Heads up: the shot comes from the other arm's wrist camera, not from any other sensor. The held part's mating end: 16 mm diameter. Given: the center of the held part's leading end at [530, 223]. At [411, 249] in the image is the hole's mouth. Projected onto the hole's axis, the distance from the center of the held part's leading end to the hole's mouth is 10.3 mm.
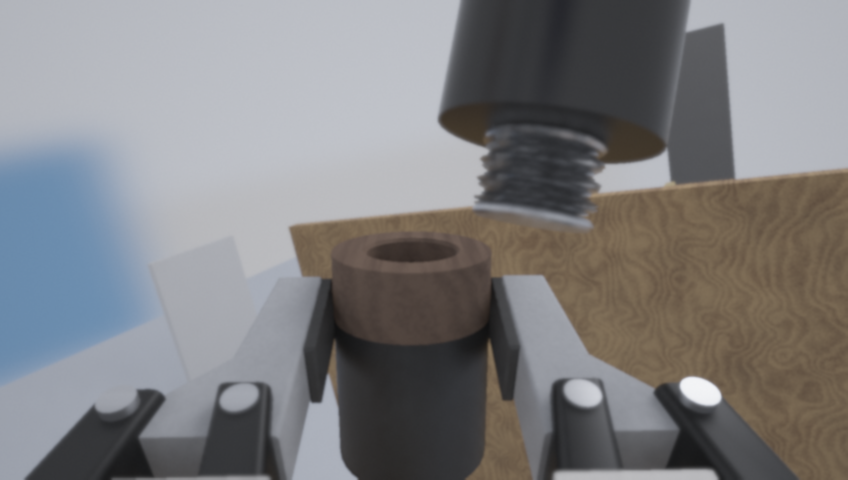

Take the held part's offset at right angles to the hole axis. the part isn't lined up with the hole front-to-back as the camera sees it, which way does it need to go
back, away from the camera
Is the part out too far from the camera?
No
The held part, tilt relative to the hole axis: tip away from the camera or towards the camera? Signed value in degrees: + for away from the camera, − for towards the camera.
-15.0
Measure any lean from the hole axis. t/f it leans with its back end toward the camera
false
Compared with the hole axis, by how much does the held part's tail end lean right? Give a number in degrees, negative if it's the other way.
9.2
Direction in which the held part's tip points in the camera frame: [-0.18, 0.98, -0.01]
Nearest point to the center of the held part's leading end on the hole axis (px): [411, 193]
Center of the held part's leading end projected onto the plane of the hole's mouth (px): [526, 298]
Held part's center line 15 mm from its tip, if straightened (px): [536, 102]
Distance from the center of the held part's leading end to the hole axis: 30.2 mm
